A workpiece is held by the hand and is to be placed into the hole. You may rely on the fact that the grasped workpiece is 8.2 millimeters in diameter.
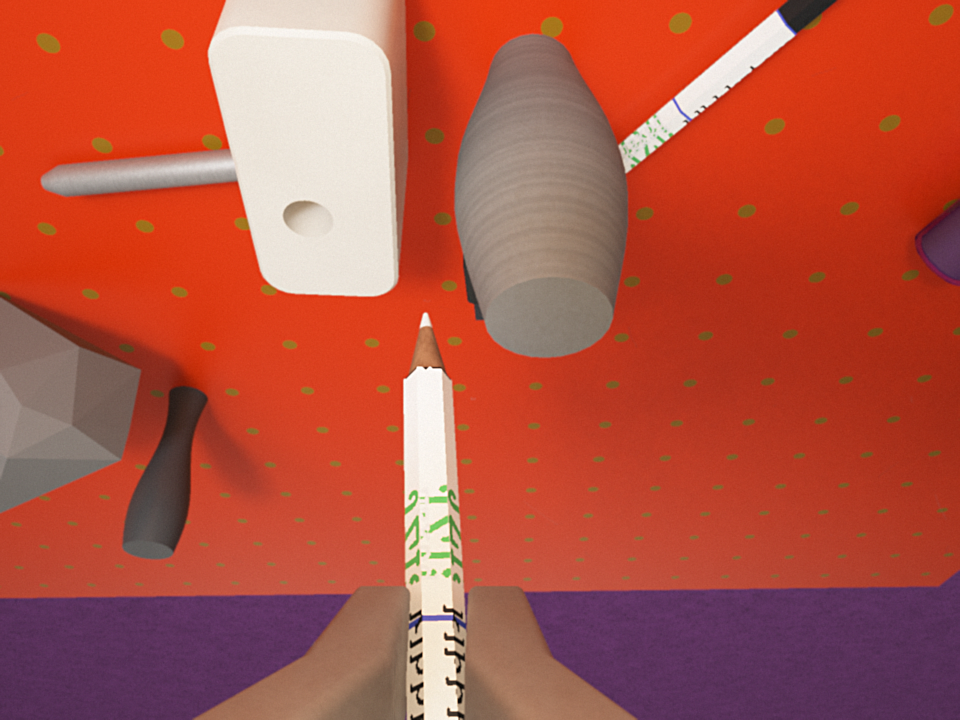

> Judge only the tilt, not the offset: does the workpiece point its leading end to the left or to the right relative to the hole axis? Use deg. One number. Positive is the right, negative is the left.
-3
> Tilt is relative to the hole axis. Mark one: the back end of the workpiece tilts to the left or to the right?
right
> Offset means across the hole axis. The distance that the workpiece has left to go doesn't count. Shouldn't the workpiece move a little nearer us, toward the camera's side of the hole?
No
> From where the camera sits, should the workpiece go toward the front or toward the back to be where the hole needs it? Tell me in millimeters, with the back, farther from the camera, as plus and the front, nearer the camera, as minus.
+18.7 mm
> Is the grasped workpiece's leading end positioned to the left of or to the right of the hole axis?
Right
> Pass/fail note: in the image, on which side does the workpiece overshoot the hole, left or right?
Right
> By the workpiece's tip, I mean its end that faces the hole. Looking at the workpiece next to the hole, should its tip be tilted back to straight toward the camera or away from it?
Its tip should be tilted back toward the camera.
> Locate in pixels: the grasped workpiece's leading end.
(425, 314)
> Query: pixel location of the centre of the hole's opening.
(308, 219)
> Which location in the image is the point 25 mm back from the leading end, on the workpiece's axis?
(429, 428)
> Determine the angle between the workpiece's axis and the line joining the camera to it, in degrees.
48
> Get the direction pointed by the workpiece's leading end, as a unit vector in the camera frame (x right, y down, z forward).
[-0.07, -0.78, 0.63]
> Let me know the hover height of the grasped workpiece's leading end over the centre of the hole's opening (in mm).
38.7
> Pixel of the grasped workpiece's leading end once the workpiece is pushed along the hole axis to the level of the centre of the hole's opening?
(433, 174)
